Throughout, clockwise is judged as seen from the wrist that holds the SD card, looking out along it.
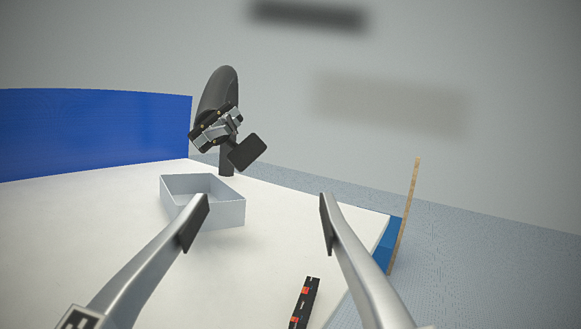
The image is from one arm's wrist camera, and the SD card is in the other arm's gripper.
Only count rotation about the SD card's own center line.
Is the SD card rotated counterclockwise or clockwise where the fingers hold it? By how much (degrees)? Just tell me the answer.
Counterclockwise, 15°
